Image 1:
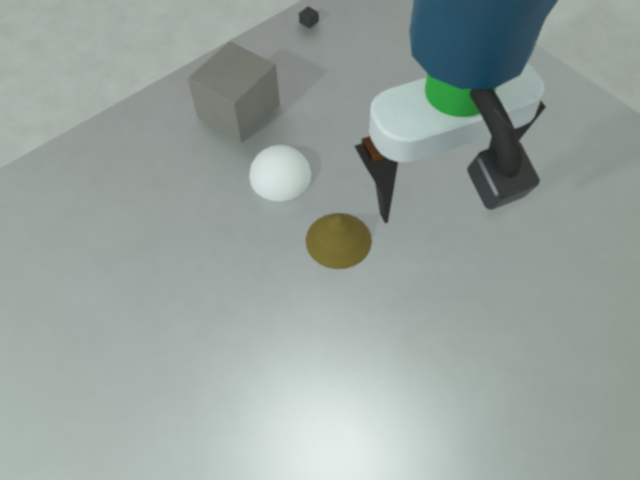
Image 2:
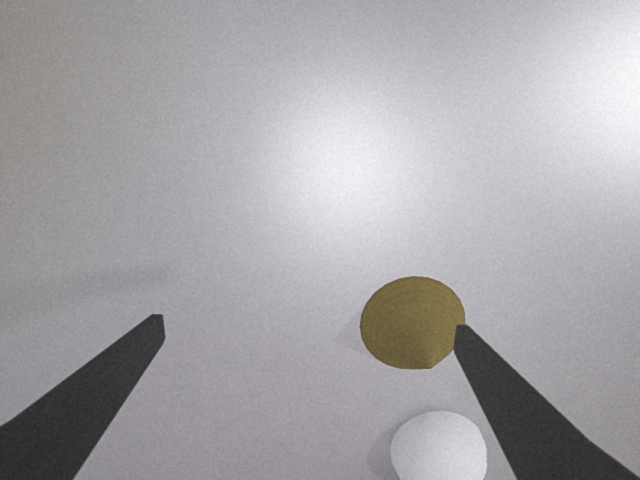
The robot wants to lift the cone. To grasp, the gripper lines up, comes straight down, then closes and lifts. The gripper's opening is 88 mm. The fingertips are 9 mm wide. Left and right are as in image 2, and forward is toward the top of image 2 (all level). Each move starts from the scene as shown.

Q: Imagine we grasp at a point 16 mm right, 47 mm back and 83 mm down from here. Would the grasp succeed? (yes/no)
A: no

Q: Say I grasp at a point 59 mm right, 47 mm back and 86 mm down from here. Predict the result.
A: It slips out of the fingers as they lift.

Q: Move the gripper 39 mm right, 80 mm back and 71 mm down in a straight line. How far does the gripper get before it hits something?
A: All the way
